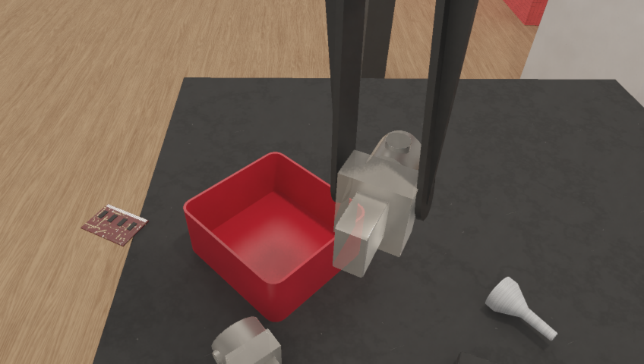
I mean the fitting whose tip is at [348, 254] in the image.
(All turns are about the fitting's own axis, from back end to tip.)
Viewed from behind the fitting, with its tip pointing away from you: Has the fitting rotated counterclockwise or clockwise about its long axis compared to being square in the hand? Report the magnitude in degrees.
11.1 deg counterclockwise
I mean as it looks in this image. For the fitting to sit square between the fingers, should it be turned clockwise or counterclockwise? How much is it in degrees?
11.1 deg counterclockwise
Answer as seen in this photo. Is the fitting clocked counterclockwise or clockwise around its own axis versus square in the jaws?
Clockwise
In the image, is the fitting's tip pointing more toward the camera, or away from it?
Toward
